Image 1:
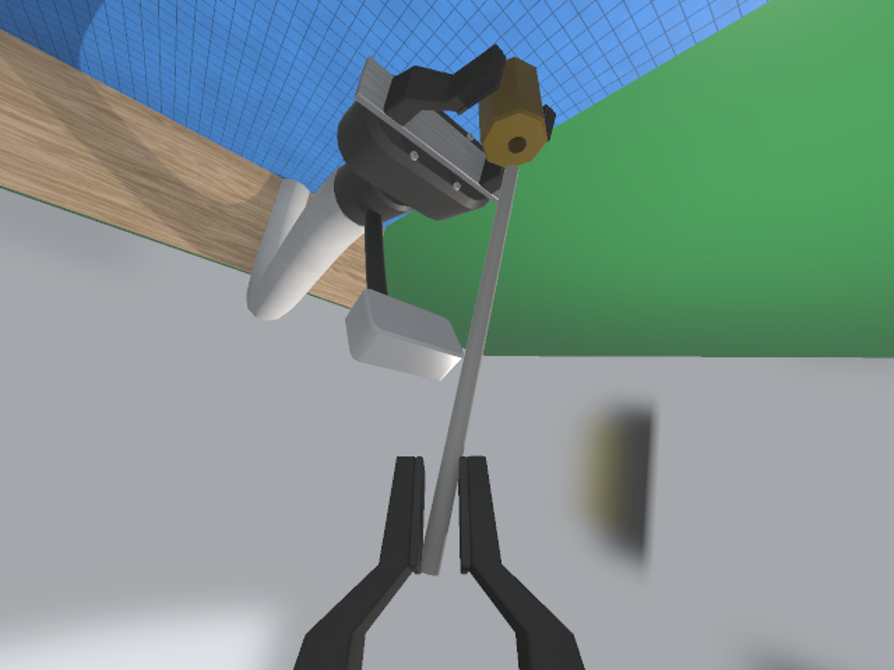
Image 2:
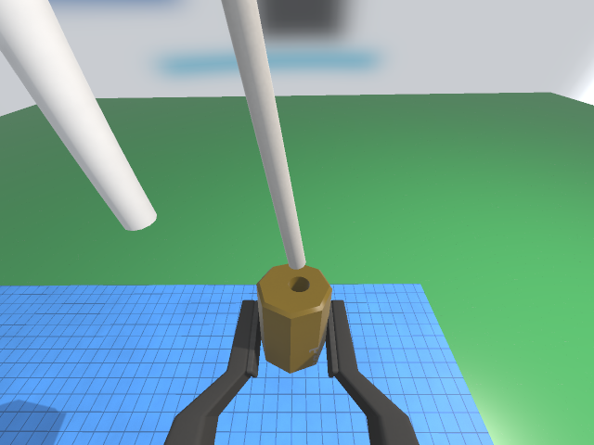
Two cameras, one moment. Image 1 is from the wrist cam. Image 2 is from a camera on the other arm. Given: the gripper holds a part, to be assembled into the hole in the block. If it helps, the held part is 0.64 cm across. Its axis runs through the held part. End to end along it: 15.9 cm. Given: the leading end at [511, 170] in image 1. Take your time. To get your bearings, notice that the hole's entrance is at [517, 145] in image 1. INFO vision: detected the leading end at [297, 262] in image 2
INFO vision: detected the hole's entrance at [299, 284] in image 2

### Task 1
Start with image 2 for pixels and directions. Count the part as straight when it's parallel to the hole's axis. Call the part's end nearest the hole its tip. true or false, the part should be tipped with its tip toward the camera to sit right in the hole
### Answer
true
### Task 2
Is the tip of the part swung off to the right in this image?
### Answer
Yes.
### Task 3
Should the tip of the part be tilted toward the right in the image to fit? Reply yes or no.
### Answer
no
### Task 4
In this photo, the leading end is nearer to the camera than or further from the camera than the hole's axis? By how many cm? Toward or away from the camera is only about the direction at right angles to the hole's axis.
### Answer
0.4 cm nearer
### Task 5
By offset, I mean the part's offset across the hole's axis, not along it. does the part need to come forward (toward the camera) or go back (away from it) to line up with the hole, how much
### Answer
back, 4 mm
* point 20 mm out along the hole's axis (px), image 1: [520, 177]
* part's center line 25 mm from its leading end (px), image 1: [503, 212]
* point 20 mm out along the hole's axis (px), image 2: [300, 243]
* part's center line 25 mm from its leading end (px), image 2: [284, 205]
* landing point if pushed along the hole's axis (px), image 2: [296, 290]
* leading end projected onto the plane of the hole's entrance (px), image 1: [509, 148]
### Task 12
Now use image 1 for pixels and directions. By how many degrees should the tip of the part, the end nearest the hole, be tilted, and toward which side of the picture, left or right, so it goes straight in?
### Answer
12.1° to the left
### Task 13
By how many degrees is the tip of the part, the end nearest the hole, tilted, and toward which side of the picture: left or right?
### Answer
12.1° to the right
